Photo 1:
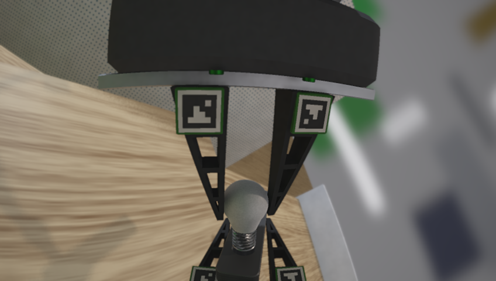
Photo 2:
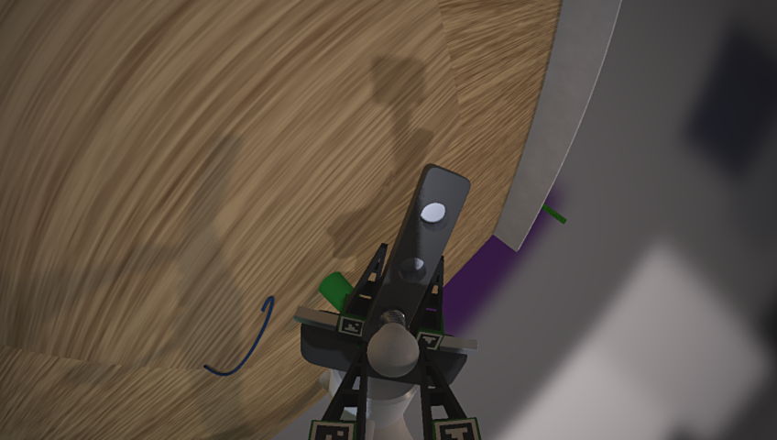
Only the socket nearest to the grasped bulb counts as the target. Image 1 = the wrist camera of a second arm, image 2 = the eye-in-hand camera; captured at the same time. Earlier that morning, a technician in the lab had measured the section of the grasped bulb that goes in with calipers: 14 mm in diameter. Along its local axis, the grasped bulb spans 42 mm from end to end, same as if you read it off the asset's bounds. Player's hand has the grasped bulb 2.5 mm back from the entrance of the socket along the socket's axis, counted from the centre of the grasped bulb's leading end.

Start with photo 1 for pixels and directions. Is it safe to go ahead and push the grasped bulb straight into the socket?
Yes. It's lined up and straight, so slide it straight in.
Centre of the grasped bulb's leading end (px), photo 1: (243, 244)
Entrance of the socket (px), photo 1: (243, 247)
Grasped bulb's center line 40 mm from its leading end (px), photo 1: (245, 184)
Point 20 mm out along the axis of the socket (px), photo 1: (244, 221)
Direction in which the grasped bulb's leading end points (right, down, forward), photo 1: [-0.03, 0.98, 0.19]
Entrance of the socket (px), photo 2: (392, 316)
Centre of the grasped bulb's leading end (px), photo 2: (392, 319)
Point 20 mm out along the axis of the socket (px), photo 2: (392, 337)
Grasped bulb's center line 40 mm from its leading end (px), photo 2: (393, 366)
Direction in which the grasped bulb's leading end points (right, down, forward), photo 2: [0.00, -0.26, 0.97]
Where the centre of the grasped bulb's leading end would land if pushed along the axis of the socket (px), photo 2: (392, 316)
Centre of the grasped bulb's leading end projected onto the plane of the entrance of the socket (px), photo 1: (243, 247)
